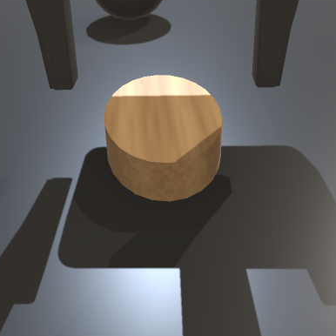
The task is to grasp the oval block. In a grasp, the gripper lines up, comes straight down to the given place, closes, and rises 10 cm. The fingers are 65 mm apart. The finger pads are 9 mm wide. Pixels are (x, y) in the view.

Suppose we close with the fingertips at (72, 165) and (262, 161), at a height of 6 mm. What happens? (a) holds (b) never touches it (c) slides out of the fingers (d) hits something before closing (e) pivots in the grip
a
